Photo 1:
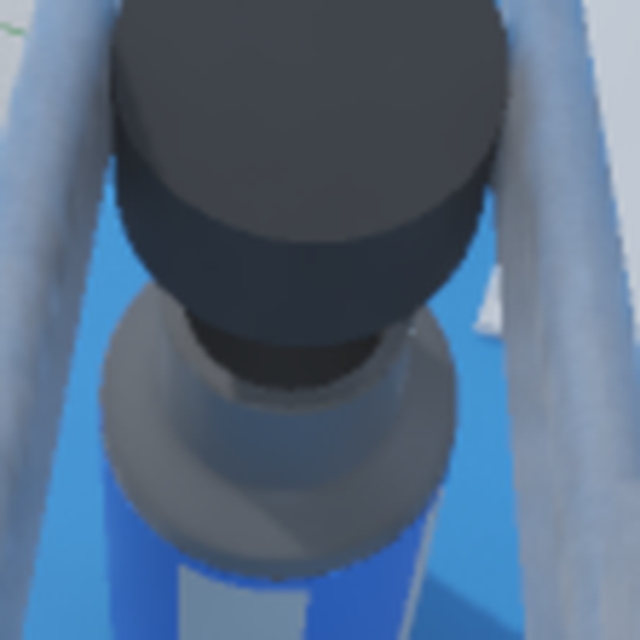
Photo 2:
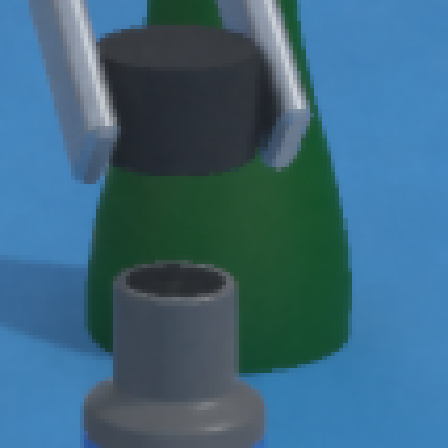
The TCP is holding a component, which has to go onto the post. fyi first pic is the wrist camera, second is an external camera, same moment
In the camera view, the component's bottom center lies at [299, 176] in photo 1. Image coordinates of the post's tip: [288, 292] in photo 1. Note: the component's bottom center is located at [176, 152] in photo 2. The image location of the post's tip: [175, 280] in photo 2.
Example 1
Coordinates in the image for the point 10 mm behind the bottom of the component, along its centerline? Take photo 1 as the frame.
[307, 92]

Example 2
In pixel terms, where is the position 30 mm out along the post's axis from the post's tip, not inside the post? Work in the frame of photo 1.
[310, 55]

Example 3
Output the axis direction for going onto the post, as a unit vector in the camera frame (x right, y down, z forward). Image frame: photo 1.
[-0.05, 0.51, 0.86]

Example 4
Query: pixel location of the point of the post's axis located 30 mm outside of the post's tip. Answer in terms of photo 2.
[178, 49]

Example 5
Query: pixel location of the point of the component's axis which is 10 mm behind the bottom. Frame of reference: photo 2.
[176, 74]

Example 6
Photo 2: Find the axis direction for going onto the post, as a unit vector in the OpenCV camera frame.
[0.00, 0.97, 0.23]

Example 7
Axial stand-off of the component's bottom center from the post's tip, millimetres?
16.6 mm

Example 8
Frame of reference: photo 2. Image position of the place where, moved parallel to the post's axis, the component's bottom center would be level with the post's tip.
[174, 280]

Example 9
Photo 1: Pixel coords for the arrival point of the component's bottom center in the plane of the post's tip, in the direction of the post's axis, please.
[288, 297]

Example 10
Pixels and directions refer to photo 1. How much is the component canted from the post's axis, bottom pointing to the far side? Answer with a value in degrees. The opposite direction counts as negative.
0

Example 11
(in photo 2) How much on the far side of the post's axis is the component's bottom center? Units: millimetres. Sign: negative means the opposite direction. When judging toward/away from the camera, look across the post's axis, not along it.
0.3
